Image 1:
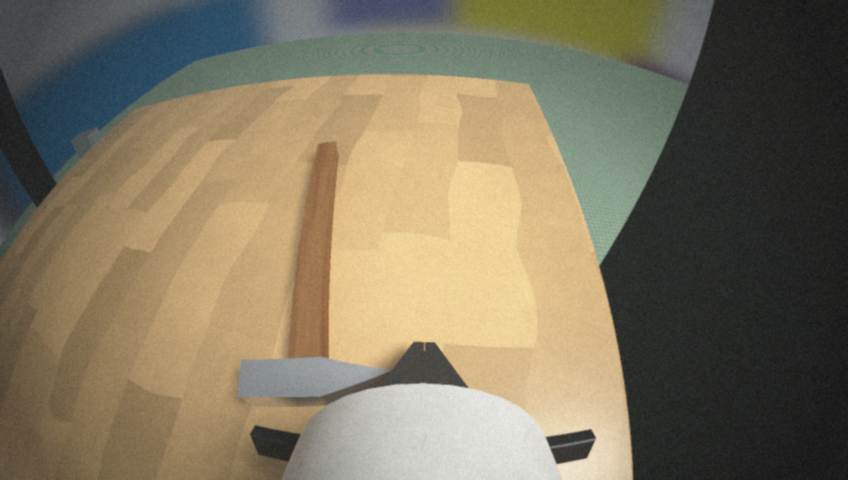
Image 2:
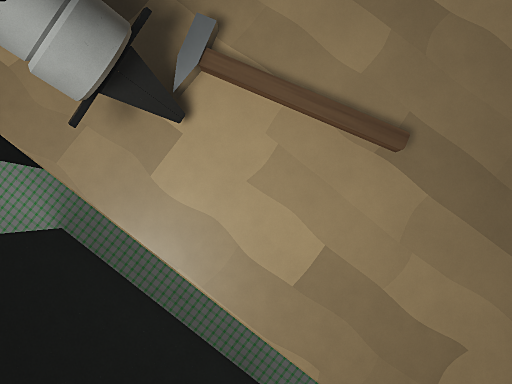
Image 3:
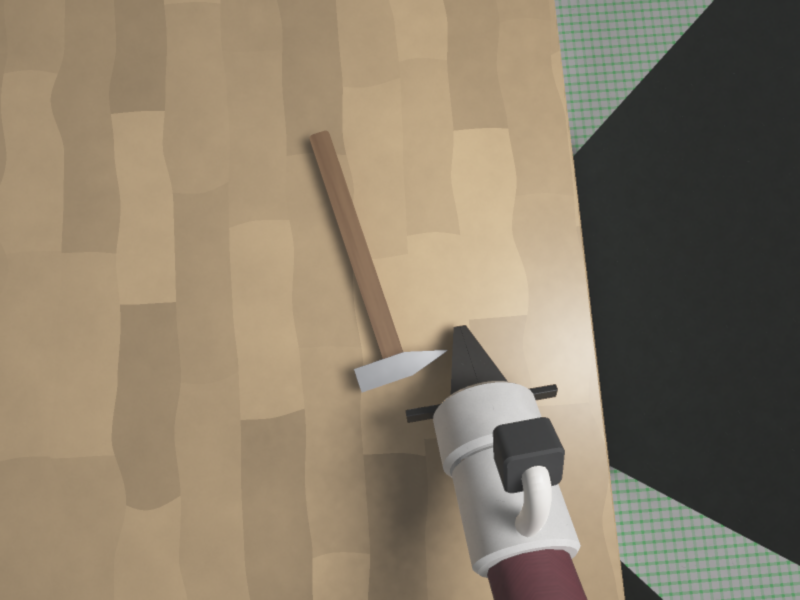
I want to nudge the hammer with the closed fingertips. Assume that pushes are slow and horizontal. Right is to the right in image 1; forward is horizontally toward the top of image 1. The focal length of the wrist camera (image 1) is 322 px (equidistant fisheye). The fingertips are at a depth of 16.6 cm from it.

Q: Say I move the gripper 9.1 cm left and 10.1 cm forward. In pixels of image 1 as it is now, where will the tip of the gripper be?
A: (304, 214)

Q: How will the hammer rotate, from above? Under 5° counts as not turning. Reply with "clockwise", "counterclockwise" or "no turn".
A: counterclockwise

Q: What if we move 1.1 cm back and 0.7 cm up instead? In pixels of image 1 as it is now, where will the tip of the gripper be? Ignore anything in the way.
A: (424, 359)

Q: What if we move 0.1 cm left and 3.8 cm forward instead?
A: (422, 286)
